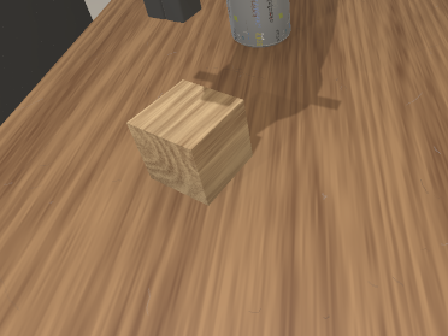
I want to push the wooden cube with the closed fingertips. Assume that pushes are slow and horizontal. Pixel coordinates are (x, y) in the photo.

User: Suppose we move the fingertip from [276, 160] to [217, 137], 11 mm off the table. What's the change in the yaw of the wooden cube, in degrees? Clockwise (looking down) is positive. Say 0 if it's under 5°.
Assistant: -43
